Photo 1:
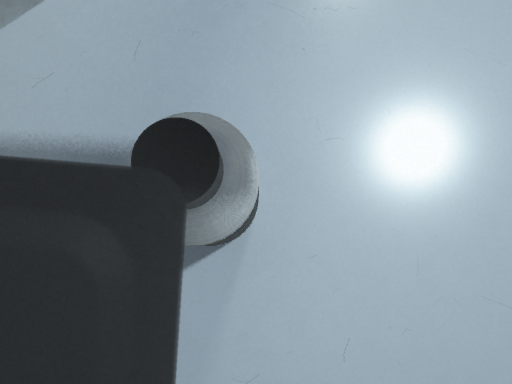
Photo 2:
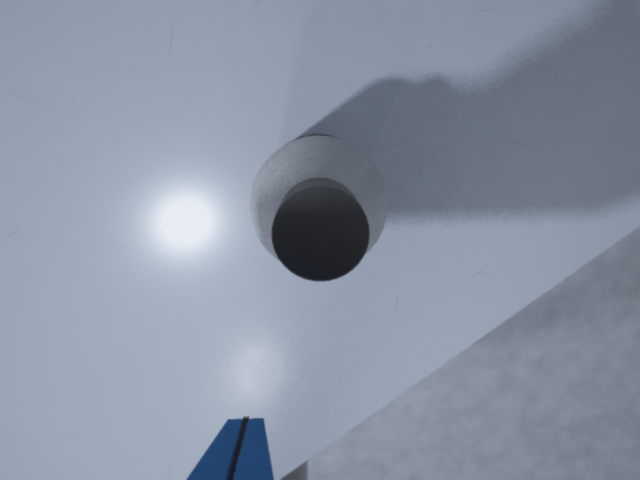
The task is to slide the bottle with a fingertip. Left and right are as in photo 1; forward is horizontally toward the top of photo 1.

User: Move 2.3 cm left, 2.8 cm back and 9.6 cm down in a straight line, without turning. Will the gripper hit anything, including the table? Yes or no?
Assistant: Yes
